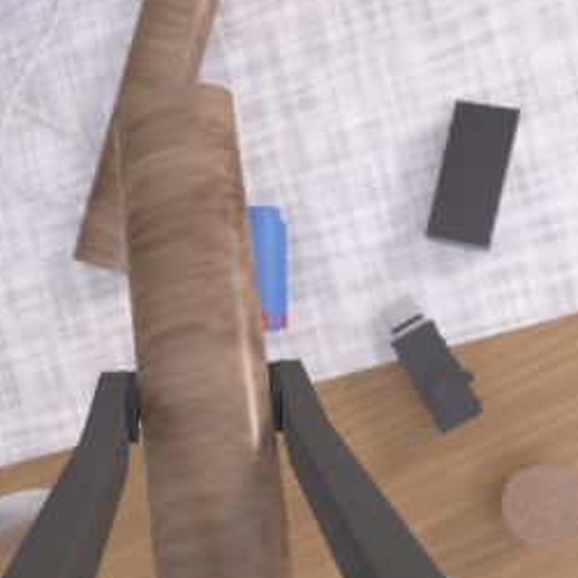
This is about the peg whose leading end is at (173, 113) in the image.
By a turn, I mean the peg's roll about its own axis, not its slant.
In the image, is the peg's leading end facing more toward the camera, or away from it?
Away

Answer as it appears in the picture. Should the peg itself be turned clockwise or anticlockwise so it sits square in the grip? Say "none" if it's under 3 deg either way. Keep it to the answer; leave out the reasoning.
Clockwise
